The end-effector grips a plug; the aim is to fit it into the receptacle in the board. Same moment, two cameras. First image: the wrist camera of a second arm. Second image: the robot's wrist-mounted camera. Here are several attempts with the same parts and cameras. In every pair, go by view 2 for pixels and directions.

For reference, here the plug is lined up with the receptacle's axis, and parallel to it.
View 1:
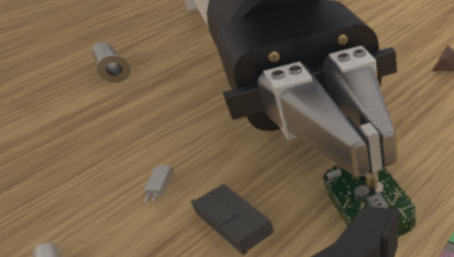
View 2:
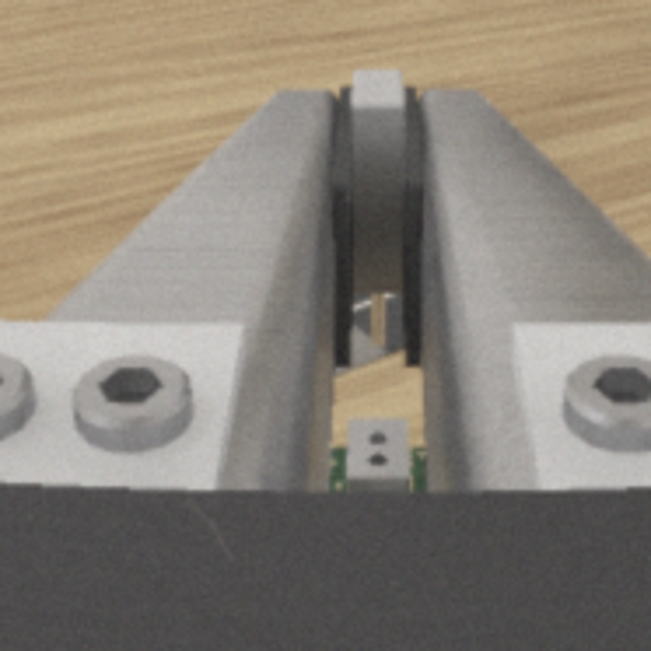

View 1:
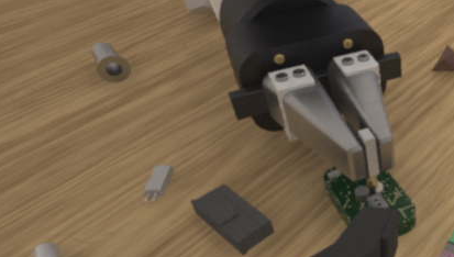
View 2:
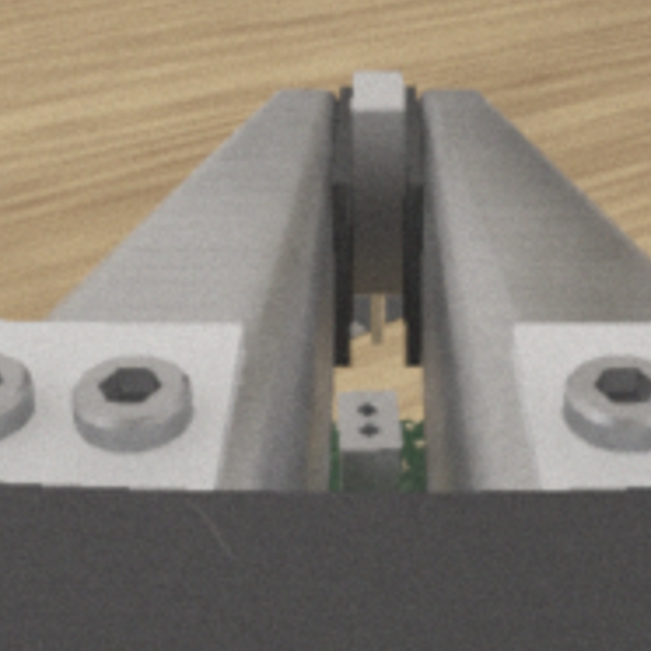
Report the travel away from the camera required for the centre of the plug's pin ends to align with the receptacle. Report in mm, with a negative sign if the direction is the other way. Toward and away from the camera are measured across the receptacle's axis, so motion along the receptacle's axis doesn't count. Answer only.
1

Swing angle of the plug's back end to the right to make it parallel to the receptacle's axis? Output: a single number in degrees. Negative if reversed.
0

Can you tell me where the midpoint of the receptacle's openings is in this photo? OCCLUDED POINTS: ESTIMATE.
(368, 418)
